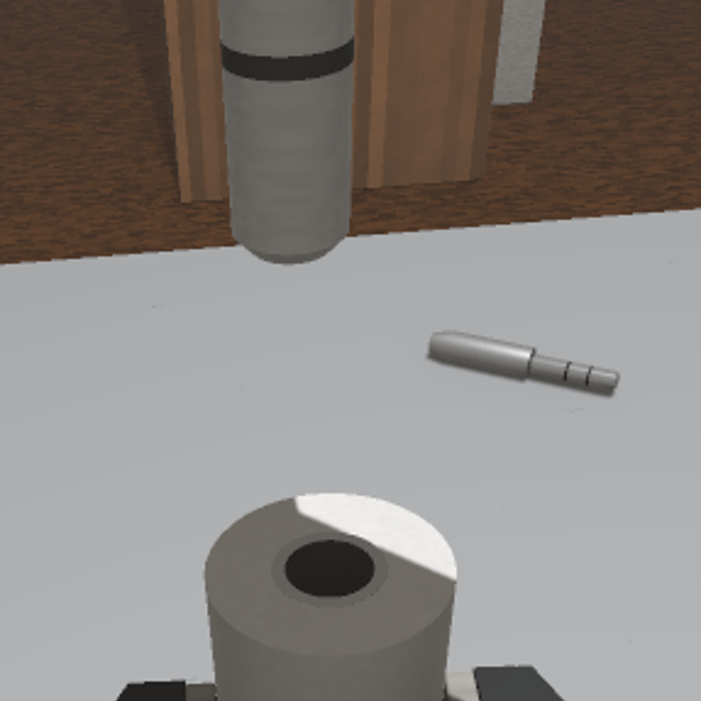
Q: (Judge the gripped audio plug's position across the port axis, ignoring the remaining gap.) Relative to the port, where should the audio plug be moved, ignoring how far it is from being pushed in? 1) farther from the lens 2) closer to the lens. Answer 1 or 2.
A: 1

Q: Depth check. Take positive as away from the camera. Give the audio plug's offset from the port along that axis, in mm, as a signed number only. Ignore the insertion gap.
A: -3.4

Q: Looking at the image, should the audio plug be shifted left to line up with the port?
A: No

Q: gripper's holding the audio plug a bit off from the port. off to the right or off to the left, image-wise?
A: to the left

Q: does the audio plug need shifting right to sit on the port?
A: yes
